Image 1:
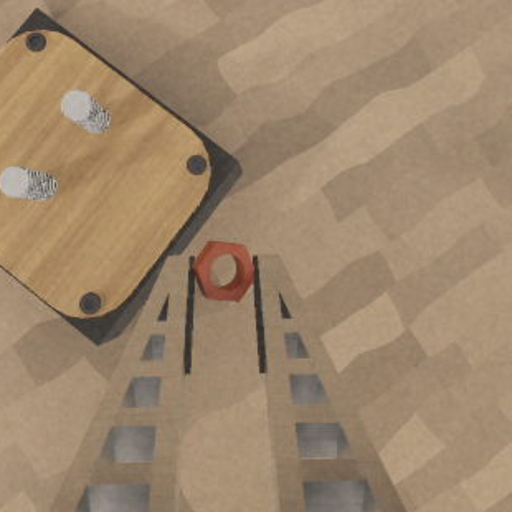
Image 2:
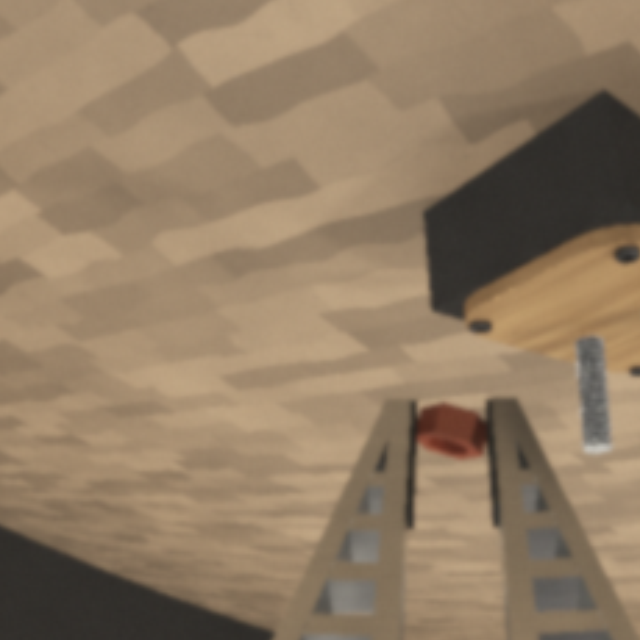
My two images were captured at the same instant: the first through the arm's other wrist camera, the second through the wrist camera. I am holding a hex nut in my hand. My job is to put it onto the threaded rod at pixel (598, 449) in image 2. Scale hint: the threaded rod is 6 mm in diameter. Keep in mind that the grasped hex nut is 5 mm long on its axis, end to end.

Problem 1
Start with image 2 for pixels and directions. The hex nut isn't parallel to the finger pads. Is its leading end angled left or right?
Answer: Right
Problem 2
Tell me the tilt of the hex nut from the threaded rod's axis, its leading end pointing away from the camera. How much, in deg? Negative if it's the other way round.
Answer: +6
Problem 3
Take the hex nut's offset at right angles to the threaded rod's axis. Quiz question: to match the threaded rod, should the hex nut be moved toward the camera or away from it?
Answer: Away from it
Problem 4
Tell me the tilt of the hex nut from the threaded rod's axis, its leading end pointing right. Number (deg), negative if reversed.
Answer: +15
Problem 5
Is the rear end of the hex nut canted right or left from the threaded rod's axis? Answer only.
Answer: Left
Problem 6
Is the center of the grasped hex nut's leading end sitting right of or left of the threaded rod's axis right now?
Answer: Left
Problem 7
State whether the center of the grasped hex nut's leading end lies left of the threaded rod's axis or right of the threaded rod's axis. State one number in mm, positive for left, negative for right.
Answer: +23.8
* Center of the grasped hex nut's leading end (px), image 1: (219, 268)
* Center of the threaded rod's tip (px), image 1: (75, 104)
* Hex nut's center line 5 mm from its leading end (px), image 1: (227, 272)
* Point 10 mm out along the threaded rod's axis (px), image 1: (64, 95)
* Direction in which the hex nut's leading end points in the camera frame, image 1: [-0.28, 0.09, 0.95]
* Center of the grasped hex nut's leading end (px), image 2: (456, 416)
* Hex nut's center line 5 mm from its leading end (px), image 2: (447, 445)
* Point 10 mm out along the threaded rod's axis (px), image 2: (601, 500)
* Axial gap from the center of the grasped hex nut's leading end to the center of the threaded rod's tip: 1.6 mm
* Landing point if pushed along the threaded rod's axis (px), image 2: (456, 406)
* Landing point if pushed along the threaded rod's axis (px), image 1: (219, 268)
